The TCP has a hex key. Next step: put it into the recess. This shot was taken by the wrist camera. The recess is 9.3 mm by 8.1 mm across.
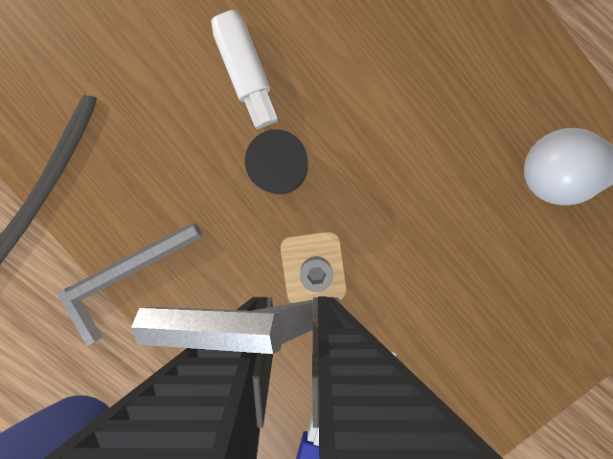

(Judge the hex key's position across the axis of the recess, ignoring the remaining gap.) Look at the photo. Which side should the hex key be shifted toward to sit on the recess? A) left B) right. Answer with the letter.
A

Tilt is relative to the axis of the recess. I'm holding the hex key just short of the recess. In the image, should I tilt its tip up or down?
Up

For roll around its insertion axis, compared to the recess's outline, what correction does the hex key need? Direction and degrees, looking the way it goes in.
Counterclockwise 8°

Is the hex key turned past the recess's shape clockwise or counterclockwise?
clockwise

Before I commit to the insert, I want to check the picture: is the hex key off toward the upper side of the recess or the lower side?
It's off toward the lower side in the picture.

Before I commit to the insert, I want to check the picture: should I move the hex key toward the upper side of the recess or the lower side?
Move it toward the upper side in the picture.

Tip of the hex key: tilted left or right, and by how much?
Right by 15°

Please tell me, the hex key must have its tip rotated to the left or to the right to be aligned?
To the left.
